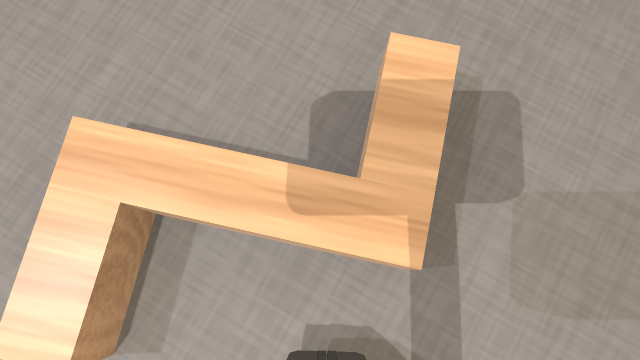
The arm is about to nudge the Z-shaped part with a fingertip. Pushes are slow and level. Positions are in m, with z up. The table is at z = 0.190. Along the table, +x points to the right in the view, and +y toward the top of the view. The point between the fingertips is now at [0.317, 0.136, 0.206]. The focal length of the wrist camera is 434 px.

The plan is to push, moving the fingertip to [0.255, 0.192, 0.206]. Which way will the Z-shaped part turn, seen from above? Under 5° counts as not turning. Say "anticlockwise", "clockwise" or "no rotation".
clockwise

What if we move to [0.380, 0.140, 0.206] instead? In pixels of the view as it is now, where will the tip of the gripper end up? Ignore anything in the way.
[561, 343]
